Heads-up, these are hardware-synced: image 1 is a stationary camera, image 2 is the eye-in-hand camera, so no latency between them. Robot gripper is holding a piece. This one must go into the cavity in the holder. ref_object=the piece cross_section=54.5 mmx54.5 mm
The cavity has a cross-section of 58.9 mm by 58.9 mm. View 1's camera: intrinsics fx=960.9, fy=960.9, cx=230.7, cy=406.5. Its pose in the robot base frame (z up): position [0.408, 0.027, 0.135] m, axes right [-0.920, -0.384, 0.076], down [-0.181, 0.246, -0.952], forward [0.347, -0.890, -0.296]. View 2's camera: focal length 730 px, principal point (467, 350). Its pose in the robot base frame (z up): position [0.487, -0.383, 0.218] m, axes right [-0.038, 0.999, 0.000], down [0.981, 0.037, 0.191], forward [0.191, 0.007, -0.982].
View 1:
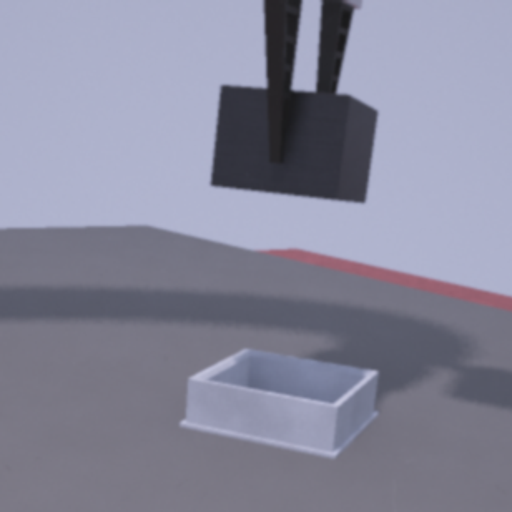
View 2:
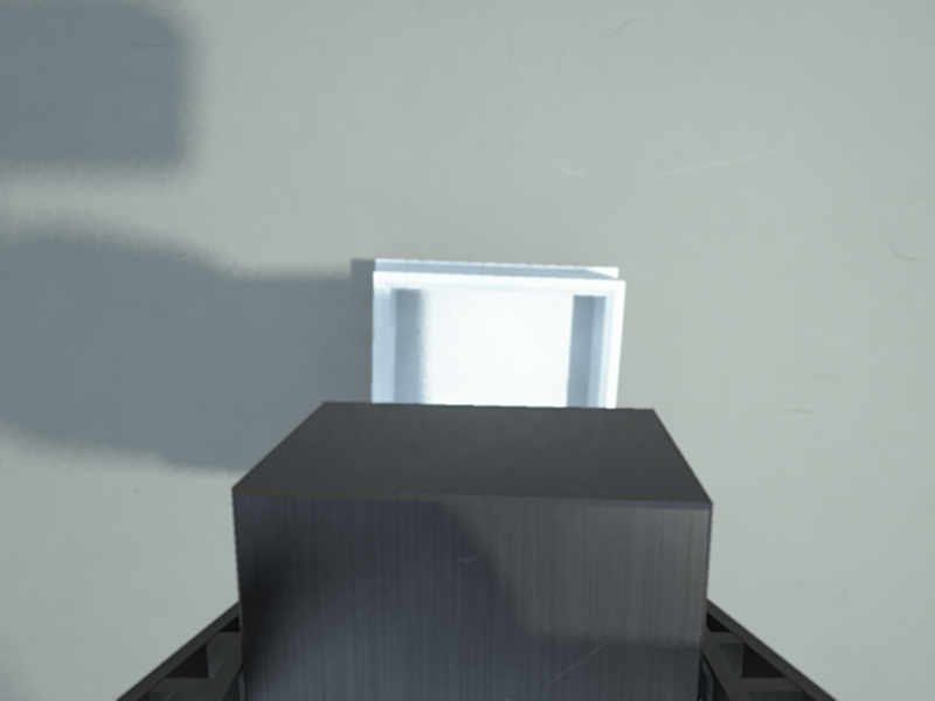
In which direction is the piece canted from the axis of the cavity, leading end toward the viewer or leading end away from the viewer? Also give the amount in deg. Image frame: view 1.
toward, 4 degrees

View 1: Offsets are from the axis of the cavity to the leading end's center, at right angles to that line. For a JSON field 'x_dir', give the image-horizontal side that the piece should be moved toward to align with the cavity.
right

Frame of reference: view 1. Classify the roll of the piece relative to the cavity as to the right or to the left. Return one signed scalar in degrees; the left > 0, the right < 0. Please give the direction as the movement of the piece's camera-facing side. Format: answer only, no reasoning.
-2

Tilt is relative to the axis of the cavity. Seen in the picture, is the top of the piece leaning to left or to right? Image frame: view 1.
right

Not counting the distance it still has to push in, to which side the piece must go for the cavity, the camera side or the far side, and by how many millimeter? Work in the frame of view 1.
To the camera side, 6.1 mm.

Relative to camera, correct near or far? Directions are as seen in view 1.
Near
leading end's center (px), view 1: (291, 195)
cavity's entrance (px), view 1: (287, 374)
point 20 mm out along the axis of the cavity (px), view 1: (291, 331)
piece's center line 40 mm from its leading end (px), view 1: (302, 99)
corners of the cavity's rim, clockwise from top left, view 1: (201, 378), (250, 351), (367, 372), (330, 402)
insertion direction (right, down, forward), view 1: [-0.08, 0.95, 0.30]
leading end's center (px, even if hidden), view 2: (485, 556)
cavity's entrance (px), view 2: (493, 398)
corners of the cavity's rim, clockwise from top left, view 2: (389, 288), (607, 296), (592, 502), (385, 494)
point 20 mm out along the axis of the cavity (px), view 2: (496, 418)
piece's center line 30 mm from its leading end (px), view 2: (472, 660)
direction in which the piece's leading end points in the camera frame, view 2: [0.08, -0.18, 0.98]
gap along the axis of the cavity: 0.0789 m
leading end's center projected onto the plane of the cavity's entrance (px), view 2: (478, 424)
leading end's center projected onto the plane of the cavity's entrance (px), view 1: (274, 370)

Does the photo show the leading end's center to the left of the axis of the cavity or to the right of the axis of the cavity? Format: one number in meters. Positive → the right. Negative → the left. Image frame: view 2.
-0.0049
